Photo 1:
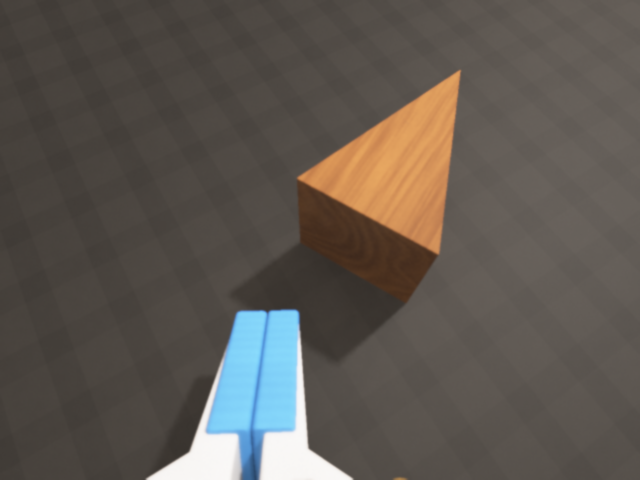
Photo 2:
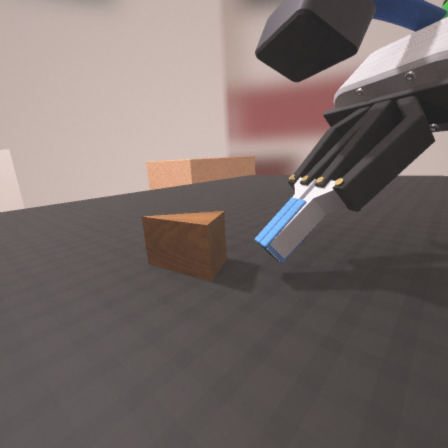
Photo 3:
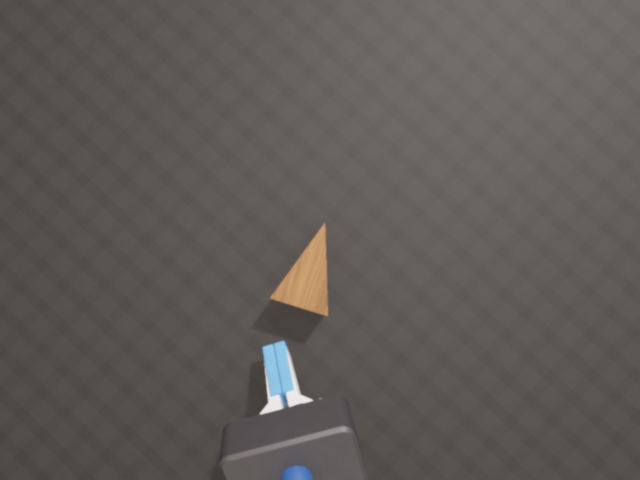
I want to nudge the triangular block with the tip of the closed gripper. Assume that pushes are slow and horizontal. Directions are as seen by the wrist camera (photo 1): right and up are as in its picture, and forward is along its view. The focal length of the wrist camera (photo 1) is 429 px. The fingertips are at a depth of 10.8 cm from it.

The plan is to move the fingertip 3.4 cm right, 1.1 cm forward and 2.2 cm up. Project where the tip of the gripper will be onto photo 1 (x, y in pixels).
(396, 253)

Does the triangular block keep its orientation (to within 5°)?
No.

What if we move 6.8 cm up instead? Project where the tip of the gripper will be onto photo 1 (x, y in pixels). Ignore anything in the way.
(269, 70)

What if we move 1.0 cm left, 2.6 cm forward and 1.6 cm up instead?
(248, 269)
